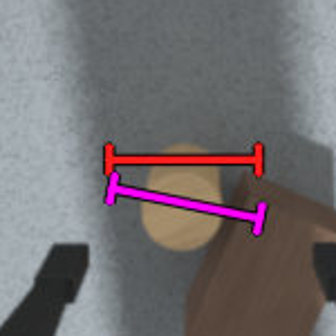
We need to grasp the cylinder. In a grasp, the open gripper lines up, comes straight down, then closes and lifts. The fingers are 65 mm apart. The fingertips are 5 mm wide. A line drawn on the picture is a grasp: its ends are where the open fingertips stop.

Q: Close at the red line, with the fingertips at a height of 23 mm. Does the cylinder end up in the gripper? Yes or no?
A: No
